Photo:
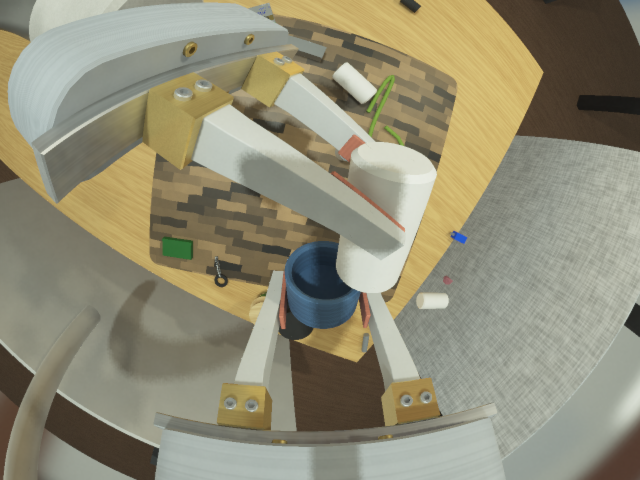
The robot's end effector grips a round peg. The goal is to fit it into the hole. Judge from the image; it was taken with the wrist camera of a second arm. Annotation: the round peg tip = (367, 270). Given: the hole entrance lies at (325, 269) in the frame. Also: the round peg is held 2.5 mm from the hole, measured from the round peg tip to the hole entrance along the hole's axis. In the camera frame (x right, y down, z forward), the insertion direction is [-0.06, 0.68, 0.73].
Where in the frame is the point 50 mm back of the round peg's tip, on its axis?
(391, 174)
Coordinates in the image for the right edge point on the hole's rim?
(357, 275)
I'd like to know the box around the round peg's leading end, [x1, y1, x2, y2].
[339, 250, 393, 292]
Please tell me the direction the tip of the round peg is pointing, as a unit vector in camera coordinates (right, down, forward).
[-0.07, 0.72, 0.69]
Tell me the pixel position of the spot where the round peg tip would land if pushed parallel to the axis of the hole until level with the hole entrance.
(366, 273)
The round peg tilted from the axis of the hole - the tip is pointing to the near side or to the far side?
Near side
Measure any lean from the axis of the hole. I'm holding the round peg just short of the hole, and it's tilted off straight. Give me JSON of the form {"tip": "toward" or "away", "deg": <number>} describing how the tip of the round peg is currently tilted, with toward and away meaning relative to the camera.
{"tip": "toward", "deg": 3.2}
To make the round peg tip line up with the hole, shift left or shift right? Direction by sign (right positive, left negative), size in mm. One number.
-19.6
